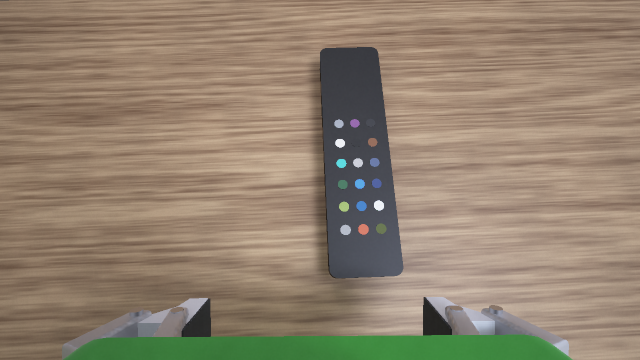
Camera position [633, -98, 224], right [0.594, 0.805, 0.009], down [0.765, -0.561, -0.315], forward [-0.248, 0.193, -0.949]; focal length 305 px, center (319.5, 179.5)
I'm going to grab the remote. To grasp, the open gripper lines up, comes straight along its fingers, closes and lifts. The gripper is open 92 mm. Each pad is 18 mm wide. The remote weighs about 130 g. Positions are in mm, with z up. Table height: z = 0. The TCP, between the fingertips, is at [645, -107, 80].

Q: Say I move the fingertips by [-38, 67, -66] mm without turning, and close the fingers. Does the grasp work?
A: Yes.
